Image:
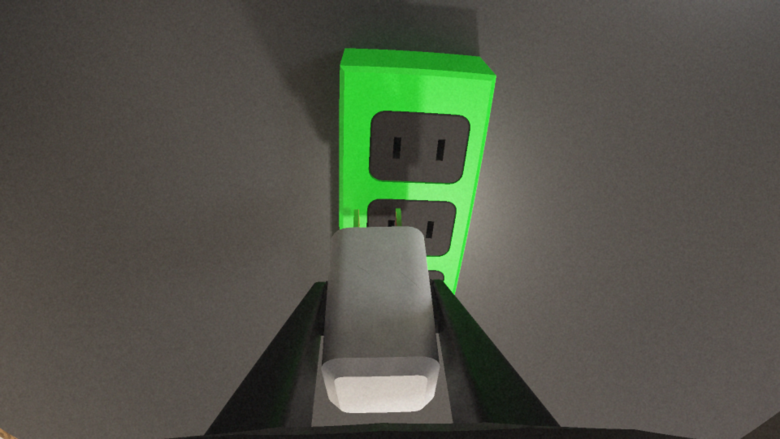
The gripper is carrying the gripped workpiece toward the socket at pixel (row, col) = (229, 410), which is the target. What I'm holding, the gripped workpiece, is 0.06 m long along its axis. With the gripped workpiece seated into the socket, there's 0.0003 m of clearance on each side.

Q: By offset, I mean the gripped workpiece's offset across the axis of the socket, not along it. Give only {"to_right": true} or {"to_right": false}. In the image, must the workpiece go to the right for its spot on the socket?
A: {"to_right": true}
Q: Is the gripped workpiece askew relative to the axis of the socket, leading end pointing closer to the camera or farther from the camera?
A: Closer
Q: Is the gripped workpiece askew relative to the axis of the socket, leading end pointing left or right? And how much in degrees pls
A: Right, 0.2°
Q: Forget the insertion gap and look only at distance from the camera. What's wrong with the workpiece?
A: Too close to the camera.
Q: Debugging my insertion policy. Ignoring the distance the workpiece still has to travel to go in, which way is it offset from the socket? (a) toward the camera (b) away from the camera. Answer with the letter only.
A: a
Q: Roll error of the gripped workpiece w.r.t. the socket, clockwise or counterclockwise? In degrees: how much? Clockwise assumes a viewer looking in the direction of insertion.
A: Counterclockwise, 3.3°
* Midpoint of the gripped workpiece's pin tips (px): (377, 215)
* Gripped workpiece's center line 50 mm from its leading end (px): (380, 357)
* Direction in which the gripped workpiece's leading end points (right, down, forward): [-0.03, -0.66, 0.75]
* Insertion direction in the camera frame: [-0.03, -0.58, 0.81]
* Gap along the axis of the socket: 2.1 mm
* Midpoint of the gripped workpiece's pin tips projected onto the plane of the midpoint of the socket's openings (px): (377, 212)
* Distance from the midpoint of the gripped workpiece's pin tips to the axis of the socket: 12.7 mm
